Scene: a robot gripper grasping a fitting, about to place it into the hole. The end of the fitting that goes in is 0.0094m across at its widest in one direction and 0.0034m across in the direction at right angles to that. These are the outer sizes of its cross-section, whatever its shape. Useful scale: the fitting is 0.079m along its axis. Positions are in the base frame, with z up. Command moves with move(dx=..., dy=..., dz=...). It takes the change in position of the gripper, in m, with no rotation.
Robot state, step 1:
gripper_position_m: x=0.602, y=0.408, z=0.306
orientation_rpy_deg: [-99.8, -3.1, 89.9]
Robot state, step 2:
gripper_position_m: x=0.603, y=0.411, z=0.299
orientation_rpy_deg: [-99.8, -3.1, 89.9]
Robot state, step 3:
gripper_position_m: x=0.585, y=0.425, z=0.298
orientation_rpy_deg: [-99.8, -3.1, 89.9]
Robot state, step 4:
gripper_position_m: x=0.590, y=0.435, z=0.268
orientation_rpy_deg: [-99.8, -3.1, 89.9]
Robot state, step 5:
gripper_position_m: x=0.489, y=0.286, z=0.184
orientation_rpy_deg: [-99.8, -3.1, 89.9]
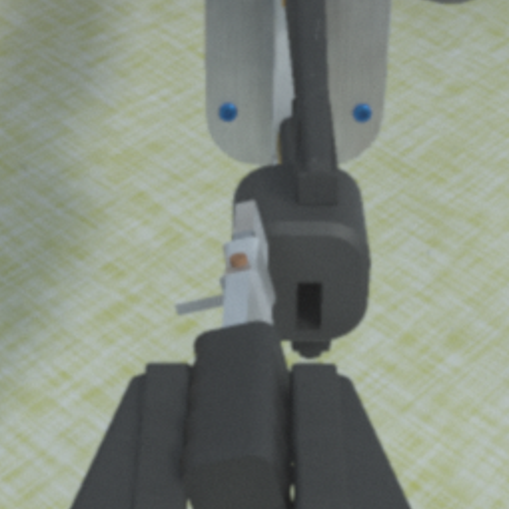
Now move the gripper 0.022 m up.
move(dx=0.000, dy=0.000, dz=0.022)
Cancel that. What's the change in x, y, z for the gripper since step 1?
x=-0.113, y=-0.122, z=-0.122
